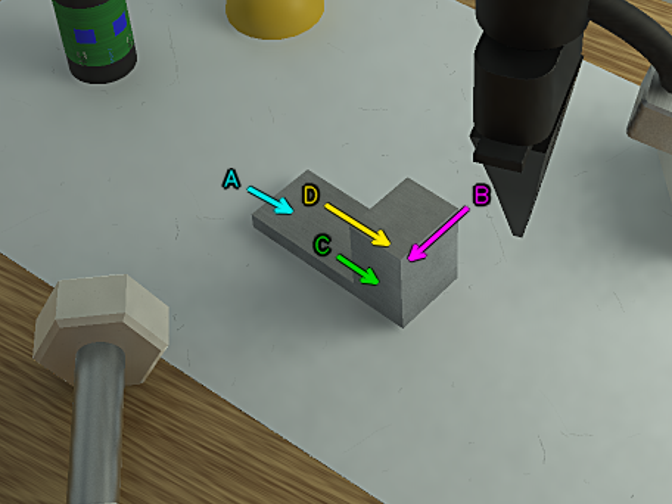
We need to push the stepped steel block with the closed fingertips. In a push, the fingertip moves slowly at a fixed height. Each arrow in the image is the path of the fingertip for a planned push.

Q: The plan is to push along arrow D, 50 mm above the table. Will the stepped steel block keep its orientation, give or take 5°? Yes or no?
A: No
